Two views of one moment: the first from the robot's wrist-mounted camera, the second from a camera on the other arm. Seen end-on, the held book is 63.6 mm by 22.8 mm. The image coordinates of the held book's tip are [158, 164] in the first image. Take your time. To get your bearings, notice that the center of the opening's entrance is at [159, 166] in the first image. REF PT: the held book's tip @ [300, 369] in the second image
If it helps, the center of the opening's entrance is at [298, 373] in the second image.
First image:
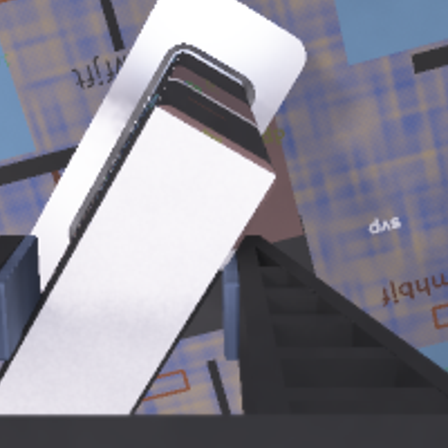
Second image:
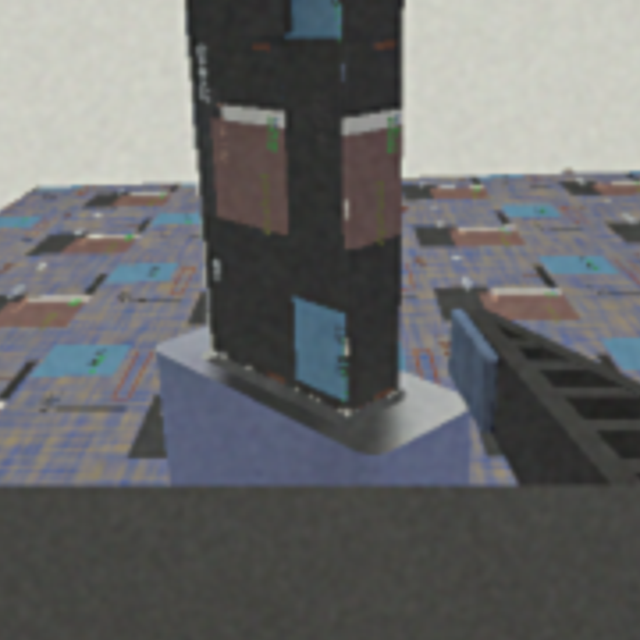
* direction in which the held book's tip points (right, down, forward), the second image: [0.04, 0.93, 0.36]
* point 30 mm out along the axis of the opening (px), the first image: [153, 189]
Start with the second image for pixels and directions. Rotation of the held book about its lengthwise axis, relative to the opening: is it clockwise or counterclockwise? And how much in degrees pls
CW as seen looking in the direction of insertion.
0 deg
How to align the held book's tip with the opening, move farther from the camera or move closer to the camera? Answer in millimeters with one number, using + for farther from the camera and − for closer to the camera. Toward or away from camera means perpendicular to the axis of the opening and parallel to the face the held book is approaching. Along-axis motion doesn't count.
0.0
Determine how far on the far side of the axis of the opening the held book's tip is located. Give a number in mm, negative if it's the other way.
0.0
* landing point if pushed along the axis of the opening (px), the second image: [300, 373]
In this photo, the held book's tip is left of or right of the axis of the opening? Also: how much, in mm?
0.6 mm right
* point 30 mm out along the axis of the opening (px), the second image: [295, 279]
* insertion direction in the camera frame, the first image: [0.00, -0.29, 0.96]
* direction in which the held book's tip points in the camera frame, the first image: [0.00, -0.29, 0.96]
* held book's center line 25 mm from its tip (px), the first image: [153, 183]
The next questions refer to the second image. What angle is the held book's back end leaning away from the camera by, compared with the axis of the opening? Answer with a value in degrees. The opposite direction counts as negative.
0
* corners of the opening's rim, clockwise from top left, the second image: [202, 354], [260, 333], [406, 394], [346, 423]
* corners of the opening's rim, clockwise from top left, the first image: [178, 44], [253, 89], [141, 278], [69, 238]
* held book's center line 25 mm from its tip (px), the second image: [297, 291]
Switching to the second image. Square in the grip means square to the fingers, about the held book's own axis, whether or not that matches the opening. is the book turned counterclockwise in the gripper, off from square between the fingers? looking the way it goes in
no
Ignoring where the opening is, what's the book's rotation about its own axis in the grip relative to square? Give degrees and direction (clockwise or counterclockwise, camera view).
30° clockwise
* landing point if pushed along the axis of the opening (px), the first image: [158, 164]
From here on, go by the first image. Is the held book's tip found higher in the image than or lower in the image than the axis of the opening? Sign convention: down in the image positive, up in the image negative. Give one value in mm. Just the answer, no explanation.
-0.6
